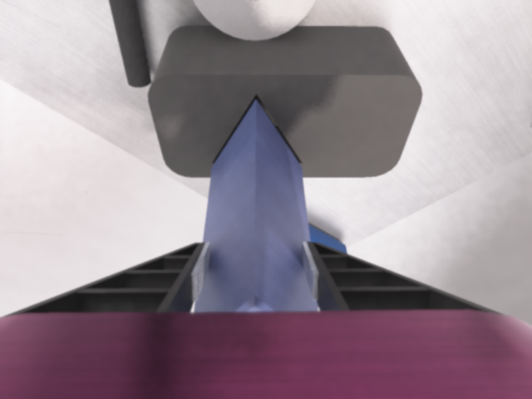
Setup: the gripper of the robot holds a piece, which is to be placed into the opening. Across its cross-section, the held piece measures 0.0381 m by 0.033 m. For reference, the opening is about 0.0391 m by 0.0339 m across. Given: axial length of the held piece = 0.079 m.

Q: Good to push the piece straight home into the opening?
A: Yes. It's lined up and straight, so push it straight in.
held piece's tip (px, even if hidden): (256, 145)
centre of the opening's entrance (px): (256, 142)
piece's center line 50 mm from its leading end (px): (256, 247)
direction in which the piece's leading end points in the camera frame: [-0.01, -0.74, 0.67]
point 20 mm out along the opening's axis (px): (256, 177)
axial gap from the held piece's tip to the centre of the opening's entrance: 2 mm
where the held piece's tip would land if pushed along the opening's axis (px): (256, 142)
